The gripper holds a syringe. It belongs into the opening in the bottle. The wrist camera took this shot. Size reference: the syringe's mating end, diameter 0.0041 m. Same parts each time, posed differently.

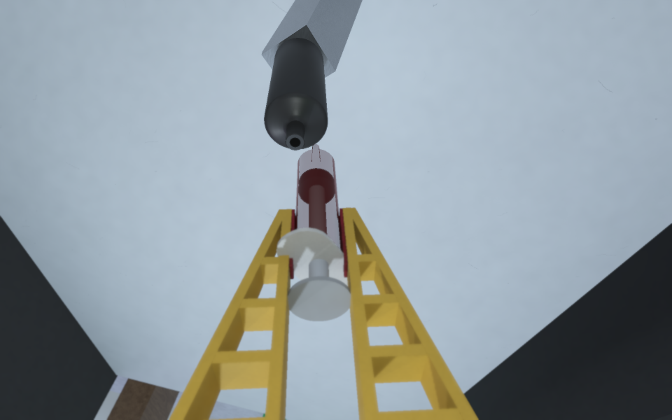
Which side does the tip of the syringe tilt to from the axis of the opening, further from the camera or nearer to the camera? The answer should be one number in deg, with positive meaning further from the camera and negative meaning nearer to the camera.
0

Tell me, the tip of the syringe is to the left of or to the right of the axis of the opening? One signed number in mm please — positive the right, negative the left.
9.9

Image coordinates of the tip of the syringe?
[315, 147]

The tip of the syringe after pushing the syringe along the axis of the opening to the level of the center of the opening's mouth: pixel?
[315, 143]

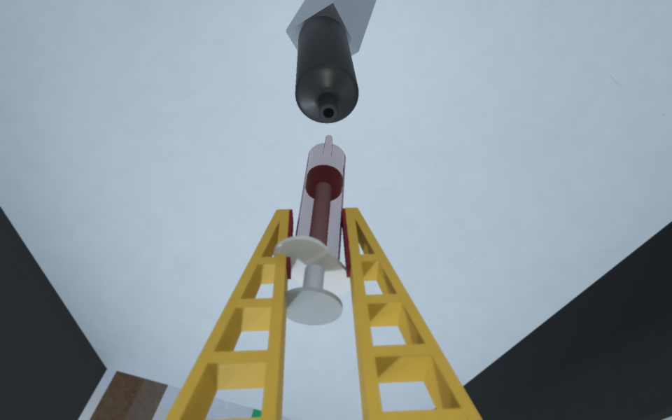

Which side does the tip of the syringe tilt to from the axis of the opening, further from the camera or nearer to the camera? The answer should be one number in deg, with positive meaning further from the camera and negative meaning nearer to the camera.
-5

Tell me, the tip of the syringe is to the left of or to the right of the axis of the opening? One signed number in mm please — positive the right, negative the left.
-0.6

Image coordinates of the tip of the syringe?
[329, 137]

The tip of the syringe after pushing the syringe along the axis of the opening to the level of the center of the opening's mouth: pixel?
[328, 125]

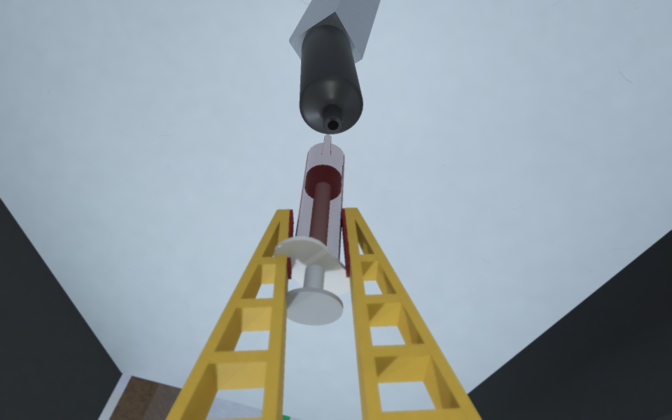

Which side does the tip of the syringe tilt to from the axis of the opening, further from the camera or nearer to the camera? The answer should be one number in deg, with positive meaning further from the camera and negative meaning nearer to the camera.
-6

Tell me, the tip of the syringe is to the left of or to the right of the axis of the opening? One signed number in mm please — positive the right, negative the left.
-2.9

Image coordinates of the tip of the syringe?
[327, 137]

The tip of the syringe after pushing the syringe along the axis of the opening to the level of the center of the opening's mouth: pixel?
[327, 129]

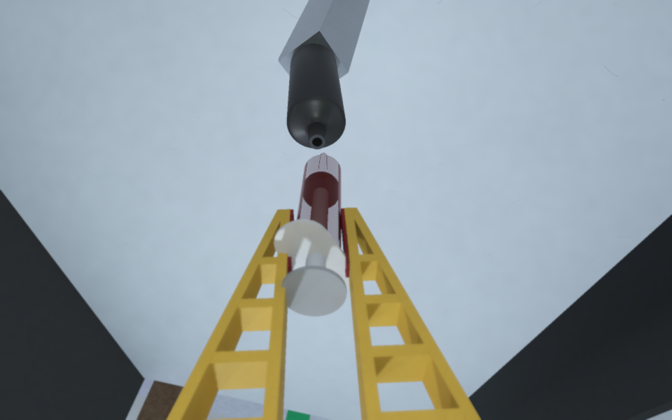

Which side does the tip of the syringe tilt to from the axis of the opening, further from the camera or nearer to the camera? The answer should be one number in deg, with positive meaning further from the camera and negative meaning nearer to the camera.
5

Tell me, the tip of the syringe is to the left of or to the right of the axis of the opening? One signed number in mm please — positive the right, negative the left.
2.8

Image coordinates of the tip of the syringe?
[323, 155]

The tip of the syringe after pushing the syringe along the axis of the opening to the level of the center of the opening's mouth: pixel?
[322, 137]

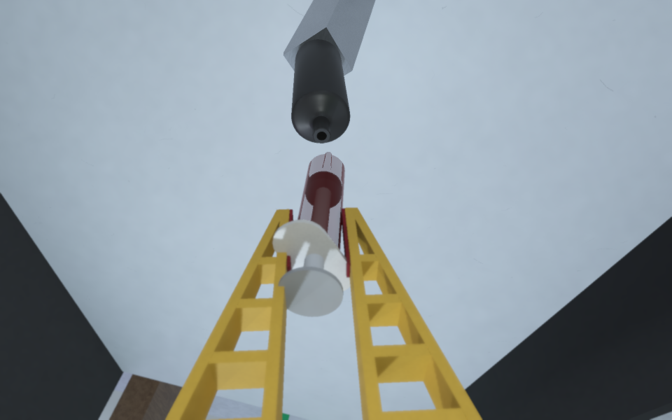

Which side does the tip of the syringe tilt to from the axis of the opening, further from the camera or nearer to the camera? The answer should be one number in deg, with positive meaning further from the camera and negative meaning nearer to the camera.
5

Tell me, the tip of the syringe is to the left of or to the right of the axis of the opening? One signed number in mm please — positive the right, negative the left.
2.9

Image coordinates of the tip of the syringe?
[328, 154]

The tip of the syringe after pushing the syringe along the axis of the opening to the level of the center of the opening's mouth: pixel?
[327, 133]

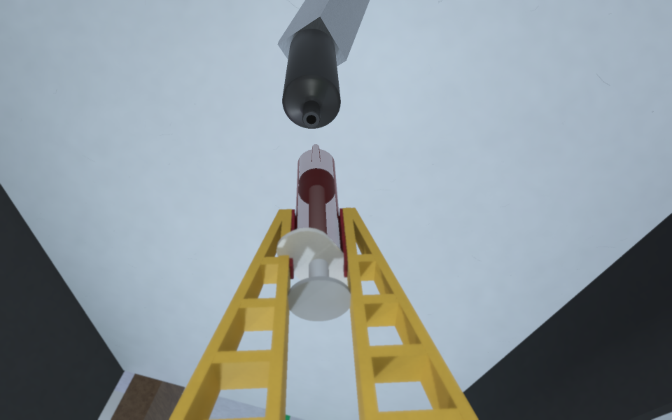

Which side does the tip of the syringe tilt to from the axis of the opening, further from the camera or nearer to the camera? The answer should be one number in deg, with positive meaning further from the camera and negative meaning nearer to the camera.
0

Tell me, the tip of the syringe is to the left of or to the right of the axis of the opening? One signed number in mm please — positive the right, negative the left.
2.3

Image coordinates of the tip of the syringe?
[315, 147]

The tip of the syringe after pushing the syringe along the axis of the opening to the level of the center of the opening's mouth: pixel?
[315, 120]

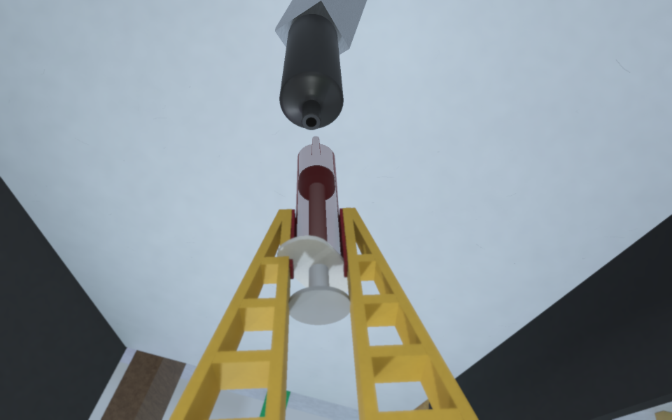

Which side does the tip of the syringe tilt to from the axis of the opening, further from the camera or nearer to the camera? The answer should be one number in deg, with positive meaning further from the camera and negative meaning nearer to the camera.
-2

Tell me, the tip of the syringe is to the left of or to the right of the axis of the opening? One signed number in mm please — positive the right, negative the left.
2.2

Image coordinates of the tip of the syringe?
[315, 138]

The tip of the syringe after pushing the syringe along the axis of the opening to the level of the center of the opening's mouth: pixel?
[315, 128]

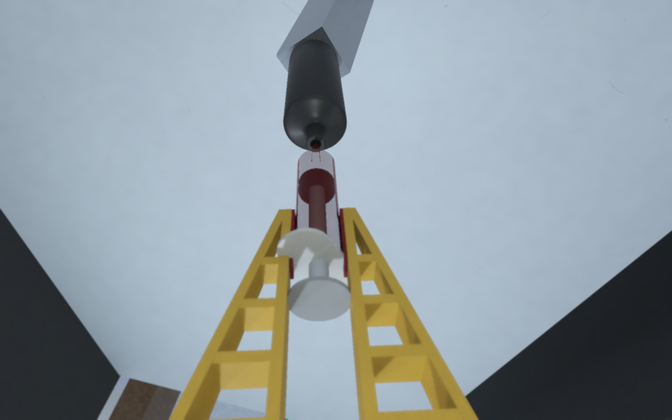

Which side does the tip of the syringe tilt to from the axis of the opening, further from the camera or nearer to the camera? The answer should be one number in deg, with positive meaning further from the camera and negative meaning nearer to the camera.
0

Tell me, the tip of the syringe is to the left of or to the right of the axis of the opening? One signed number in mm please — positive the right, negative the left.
0.0

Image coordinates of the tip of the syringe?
[315, 147]

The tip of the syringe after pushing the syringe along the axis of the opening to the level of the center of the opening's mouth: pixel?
[315, 144]
